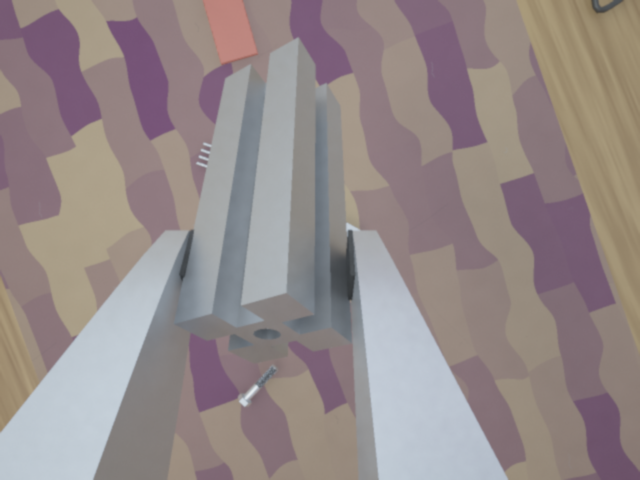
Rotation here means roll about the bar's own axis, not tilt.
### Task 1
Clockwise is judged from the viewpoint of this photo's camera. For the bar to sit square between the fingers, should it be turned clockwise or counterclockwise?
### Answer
clockwise
